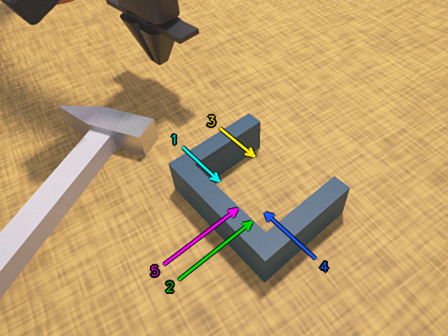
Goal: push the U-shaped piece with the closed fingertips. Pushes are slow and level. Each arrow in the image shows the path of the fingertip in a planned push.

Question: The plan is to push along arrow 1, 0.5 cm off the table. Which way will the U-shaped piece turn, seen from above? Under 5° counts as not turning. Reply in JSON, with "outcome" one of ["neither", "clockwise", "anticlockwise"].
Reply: {"outcome": "neither"}
